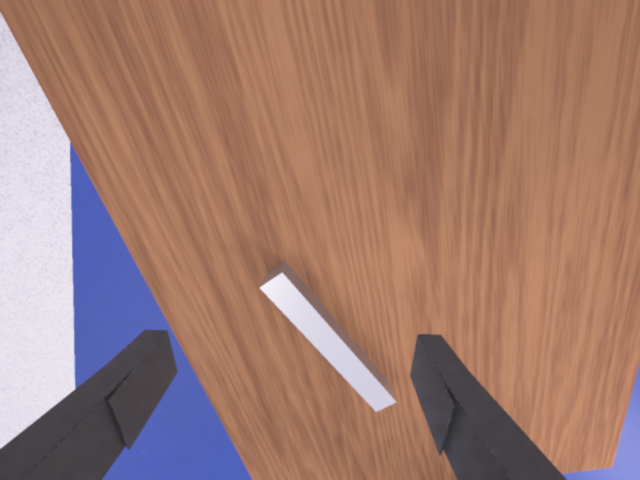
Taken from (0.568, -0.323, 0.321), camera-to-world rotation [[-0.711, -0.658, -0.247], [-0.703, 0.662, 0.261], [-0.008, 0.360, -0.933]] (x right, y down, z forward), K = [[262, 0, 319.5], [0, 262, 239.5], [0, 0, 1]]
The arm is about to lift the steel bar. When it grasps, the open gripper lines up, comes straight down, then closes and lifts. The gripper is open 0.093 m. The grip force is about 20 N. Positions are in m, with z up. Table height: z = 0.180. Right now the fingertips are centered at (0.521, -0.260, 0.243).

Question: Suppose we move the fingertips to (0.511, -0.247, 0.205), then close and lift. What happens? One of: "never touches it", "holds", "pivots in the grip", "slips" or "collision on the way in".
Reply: never touches it

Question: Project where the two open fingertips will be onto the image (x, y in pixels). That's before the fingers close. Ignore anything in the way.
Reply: (212, 322) and (383, 324)
